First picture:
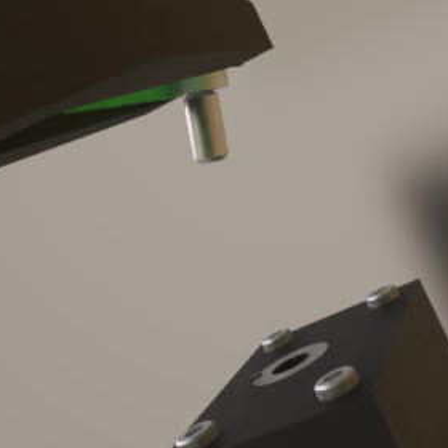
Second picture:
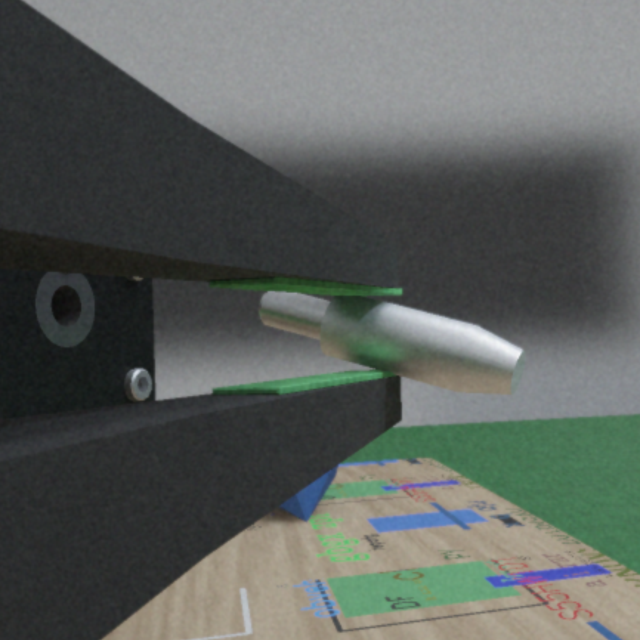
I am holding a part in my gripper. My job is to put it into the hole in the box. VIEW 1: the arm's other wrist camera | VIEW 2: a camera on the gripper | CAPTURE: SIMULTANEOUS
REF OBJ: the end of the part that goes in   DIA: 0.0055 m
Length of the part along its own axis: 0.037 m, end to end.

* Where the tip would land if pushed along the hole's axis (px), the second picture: (77, 312)
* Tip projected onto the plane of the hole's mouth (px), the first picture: (300, 355)
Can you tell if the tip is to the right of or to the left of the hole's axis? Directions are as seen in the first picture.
Right
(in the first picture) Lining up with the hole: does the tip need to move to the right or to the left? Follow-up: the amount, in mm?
Left, 1.8 mm
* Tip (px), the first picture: (212, 161)
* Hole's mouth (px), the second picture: (66, 306)
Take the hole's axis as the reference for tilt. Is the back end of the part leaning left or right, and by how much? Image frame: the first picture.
Right, 14°
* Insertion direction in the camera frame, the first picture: [0.43, 0.89, -0.14]
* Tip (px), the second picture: (266, 304)
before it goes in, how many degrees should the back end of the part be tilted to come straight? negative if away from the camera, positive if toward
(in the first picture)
-6°
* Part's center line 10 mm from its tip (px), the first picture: (201, 97)
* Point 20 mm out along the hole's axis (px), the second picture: (184, 301)
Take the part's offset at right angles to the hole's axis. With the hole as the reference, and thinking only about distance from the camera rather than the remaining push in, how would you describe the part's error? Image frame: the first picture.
Further from the camera than the target
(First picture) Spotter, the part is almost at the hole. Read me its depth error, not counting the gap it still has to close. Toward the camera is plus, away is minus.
-1.7 mm
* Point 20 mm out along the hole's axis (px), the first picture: (233, 237)
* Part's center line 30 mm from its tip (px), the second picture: (464, 358)
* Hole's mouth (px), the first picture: (290, 363)
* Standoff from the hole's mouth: 31.7 mm
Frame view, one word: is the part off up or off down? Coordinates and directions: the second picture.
down
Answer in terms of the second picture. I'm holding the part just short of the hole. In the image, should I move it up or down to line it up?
up
